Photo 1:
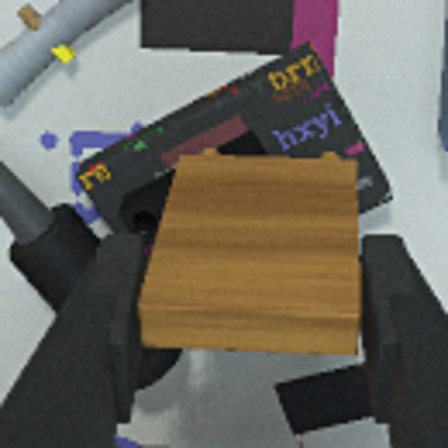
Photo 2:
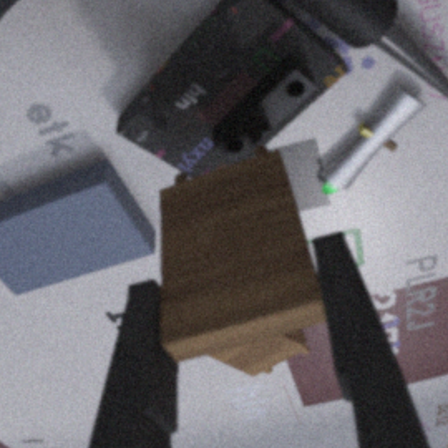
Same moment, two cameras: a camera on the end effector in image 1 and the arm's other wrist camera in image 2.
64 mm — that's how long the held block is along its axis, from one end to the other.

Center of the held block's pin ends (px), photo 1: (270, 157)
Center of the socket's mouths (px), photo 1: (193, 197)
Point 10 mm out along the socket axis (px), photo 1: (189, 218)
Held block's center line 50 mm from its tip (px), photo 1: (254, 284)
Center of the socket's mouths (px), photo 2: (264, 118)
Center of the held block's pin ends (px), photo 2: (220, 163)
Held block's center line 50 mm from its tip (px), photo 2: (239, 285)
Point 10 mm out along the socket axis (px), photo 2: (268, 138)
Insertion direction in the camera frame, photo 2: [-0.02, -0.76, 0.65]
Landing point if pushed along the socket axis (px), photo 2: (220, 161)
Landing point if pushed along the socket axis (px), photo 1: (270, 155)

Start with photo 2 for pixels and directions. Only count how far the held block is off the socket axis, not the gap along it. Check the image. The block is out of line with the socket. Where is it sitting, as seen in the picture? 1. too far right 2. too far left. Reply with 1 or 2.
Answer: 2

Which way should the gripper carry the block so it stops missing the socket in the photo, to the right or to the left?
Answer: It should carry it to the right.

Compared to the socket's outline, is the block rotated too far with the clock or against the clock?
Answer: with

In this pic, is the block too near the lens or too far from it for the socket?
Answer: Too far

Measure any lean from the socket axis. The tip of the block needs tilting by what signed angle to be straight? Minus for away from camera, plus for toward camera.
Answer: +2.5°

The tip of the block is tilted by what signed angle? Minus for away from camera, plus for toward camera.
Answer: -2.5°

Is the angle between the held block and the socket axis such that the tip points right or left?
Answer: Left
